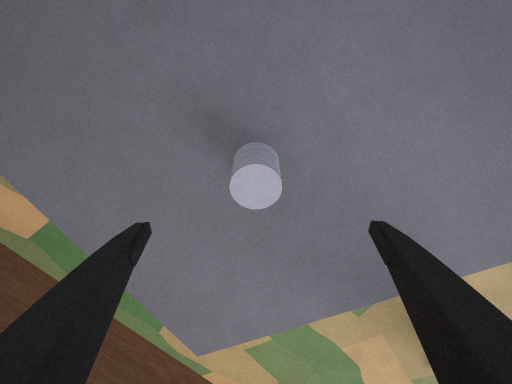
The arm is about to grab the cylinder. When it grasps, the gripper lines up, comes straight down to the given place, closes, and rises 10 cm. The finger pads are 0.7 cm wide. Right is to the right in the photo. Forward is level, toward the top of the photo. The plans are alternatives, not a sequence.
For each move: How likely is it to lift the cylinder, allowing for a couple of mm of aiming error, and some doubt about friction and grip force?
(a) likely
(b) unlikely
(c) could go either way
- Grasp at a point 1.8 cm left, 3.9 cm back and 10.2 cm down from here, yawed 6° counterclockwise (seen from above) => c
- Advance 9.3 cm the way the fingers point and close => b
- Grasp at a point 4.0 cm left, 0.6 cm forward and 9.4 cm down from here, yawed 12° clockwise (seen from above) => b
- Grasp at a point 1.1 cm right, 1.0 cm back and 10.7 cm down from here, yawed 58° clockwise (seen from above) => b
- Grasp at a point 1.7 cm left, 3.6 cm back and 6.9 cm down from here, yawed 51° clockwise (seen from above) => b
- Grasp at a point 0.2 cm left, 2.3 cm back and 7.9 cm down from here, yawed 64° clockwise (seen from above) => a
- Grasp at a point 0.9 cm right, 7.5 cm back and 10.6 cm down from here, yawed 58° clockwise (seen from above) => b
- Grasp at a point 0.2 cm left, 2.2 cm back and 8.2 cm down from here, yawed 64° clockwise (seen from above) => a
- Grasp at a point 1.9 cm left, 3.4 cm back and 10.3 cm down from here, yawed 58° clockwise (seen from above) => b
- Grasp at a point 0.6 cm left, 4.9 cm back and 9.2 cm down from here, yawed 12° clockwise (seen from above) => b
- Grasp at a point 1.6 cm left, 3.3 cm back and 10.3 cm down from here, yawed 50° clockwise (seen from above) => b
